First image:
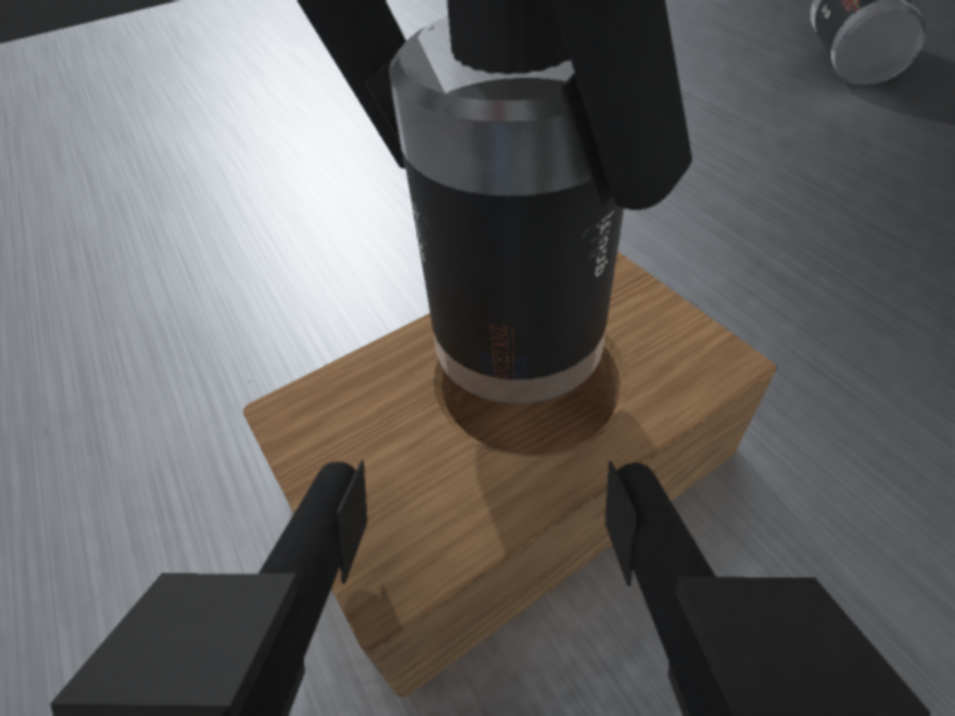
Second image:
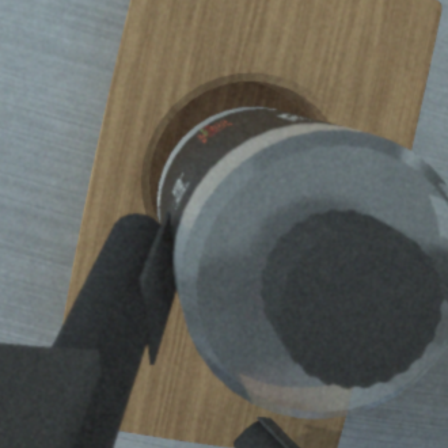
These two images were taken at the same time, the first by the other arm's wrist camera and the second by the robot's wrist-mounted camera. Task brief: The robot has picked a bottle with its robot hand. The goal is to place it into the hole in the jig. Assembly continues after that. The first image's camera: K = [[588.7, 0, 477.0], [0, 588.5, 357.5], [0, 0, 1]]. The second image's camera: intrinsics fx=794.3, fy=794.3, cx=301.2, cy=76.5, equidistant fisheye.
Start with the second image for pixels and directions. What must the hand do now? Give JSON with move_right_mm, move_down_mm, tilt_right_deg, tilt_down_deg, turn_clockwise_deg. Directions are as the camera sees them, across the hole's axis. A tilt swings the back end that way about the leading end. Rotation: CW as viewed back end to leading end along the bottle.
{"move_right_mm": 2.0, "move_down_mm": -2.1, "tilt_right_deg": 0, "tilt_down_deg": 0, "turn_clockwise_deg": 0}
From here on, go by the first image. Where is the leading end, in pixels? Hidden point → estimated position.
(518, 341)
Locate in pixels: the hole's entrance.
(530, 373)
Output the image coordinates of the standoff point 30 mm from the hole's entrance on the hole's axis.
(530, 291)
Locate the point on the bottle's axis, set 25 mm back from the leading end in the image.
(517, 265)
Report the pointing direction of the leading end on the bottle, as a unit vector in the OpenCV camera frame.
[0.06, 0.66, 0.75]
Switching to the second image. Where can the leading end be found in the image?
(251, 200)
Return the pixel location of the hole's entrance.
(251, 182)
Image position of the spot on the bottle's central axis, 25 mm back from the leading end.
(273, 222)
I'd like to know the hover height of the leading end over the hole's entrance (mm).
13.1
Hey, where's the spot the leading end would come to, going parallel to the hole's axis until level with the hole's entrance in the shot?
(243, 191)
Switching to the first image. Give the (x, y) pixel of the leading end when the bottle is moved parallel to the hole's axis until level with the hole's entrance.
(519, 374)
